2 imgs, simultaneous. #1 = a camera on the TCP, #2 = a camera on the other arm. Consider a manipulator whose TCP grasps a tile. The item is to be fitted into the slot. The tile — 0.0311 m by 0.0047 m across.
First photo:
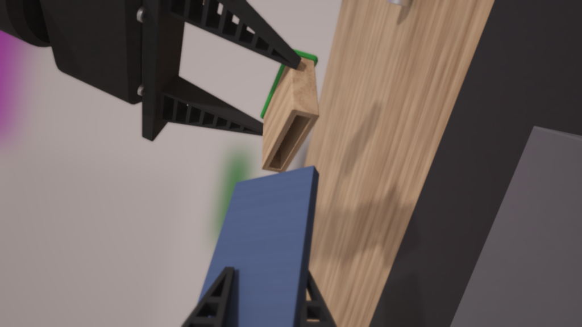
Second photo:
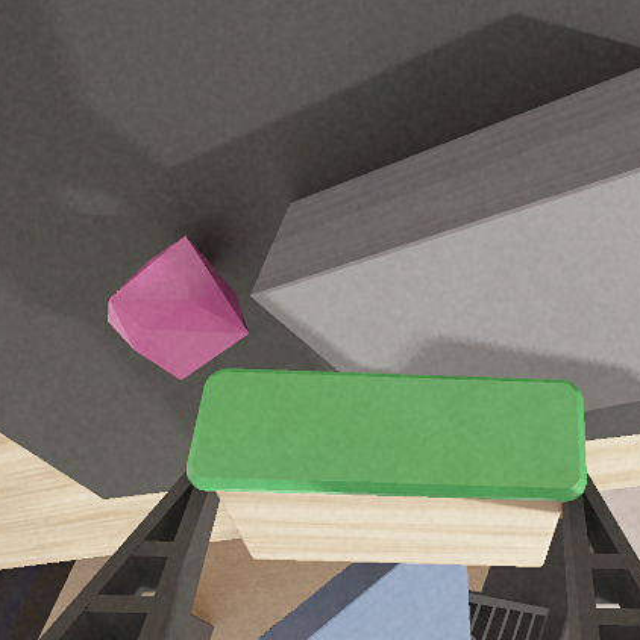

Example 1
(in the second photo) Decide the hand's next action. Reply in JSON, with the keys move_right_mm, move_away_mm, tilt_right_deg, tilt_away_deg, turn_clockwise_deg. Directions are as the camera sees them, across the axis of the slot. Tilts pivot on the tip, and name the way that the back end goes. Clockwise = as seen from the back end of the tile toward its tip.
{"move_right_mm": 5.4, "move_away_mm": 1.5, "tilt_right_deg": 0, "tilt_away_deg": 12, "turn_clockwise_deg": -43}
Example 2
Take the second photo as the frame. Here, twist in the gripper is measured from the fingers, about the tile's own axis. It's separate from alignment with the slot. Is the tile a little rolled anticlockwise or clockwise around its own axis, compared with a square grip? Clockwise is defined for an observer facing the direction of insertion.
anticlockwise
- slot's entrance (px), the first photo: (287, 145)
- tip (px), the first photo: (276, 177)
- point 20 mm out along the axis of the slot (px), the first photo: (288, 193)
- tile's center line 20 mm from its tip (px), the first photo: (265, 226)
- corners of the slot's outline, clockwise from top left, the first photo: (296, 115), (311, 118), (280, 169), (268, 167)
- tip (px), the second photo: (366, 570)
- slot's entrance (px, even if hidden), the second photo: (400, 523)
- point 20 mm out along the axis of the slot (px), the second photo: (405, 567)
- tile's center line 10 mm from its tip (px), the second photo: (373, 604)
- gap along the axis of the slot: 11.7 mm
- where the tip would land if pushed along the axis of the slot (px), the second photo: (360, 544)
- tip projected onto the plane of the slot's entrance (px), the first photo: (276, 151)
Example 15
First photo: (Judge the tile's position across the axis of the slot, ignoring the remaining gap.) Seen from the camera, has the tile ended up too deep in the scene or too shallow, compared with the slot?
Too deep
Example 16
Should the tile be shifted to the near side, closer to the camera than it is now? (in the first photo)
Yes
